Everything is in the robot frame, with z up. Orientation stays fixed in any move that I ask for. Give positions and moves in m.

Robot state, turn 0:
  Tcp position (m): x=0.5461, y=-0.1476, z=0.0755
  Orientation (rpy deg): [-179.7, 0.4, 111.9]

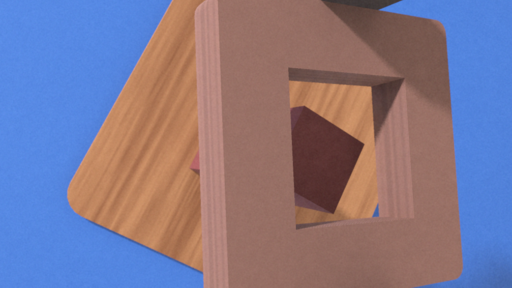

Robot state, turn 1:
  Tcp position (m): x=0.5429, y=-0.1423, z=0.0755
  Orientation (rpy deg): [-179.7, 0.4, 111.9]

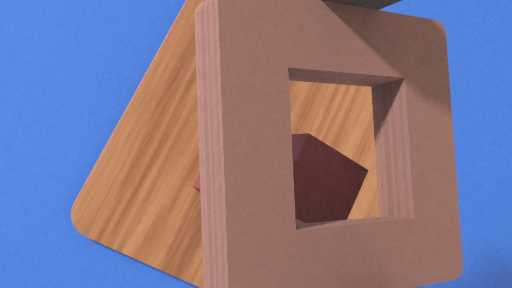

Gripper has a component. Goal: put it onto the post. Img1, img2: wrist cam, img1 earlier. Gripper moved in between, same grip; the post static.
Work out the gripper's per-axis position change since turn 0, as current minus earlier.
x=-0.0032, y=0.0053, z=0.0000
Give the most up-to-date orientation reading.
[-179.7, 0.4, 111.9]
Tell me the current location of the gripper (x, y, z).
x=0.5429, y=-0.1423, z=0.0755
